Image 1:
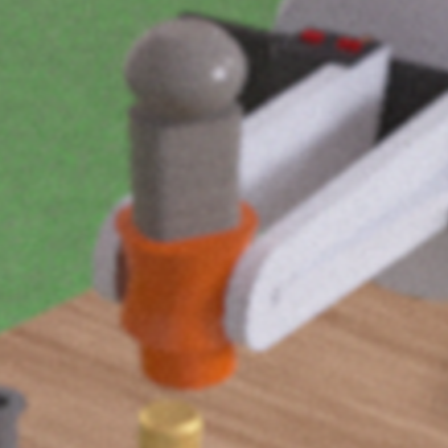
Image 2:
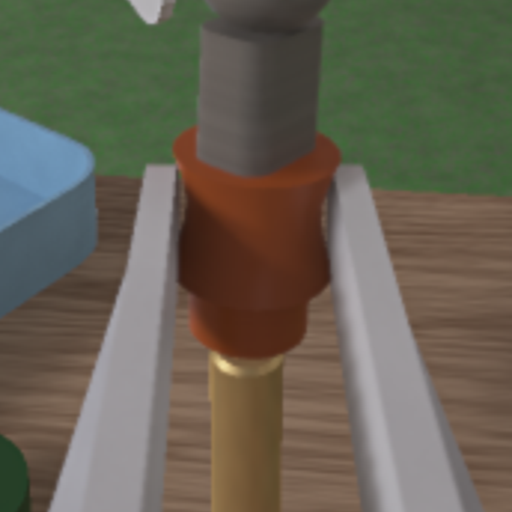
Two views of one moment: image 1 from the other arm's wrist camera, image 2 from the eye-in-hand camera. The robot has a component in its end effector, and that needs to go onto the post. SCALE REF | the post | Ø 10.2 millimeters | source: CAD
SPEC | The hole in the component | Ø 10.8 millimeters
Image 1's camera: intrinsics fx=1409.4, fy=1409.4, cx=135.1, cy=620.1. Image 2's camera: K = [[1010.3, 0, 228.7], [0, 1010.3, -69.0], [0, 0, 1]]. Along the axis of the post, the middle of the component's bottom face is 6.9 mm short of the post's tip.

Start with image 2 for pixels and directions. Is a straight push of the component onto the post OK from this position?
No. Tilt the component's top 2° left and 6° closer to the camera, pivoting on its bottom. Shift the component 4.2 mm farther from the camera. Then push it straight on.
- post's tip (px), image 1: [171, 413]
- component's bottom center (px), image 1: [187, 365]
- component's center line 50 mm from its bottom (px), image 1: [183, 48]
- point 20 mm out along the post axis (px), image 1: [180, 298]
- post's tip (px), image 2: [247, 345]
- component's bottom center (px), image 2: [247, 324]
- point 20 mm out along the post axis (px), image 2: [247, 220]
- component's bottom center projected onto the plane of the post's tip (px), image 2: [247, 367]
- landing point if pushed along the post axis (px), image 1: [184, 403]
